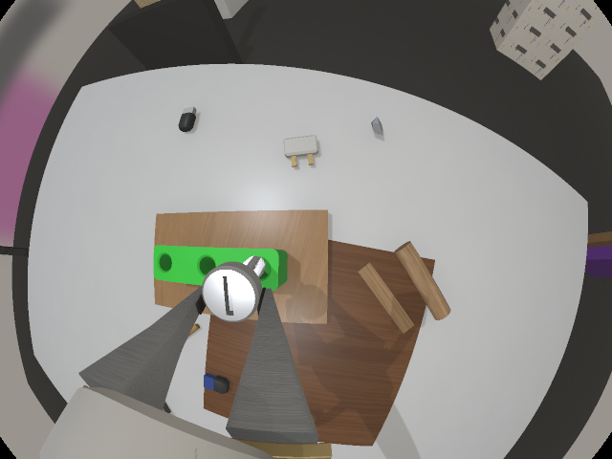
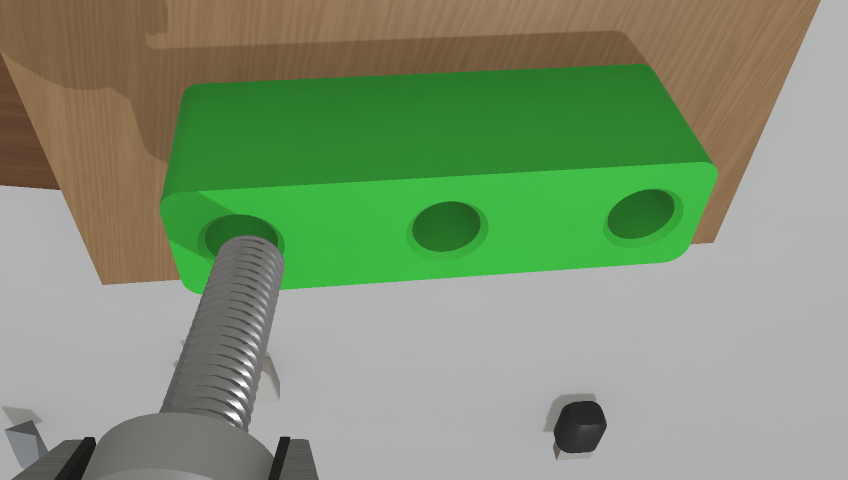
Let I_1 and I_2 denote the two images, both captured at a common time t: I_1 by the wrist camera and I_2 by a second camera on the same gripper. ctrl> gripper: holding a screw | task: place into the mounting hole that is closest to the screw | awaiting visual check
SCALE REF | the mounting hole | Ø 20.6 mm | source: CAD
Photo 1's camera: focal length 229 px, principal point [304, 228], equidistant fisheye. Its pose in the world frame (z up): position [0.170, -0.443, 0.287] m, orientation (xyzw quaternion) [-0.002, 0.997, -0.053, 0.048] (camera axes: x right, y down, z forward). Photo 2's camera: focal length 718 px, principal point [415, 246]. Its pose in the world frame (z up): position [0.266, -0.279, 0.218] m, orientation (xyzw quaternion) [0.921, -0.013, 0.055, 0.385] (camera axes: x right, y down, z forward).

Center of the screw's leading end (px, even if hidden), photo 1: [255, 265]
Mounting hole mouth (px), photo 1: [259, 269]
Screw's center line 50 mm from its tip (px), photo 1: [243, 279]
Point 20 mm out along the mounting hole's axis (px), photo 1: [252, 270]
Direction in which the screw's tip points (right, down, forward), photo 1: [-0.01, -0.06, 1.00]
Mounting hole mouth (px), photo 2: [241, 245]
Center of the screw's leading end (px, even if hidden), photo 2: [251, 261]
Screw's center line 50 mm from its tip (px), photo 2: [213, 391]
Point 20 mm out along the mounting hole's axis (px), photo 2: [237, 298]
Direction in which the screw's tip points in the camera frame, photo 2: [-0.01, -0.58, 0.81]
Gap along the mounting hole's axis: 3.1 mm
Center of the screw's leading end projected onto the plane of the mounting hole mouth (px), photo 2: [251, 253]
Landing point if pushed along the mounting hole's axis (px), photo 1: [256, 265]
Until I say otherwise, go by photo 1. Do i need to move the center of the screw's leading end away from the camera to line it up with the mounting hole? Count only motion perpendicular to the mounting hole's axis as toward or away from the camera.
No
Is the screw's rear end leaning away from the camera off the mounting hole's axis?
No
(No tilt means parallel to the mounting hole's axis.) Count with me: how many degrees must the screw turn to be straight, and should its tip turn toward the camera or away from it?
4 degrees, toward the camera.
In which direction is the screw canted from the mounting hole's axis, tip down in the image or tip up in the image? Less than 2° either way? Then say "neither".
Up
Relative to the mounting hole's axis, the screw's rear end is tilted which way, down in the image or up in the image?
Down
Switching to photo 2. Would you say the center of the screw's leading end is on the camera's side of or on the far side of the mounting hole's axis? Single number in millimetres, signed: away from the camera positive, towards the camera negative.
3.0
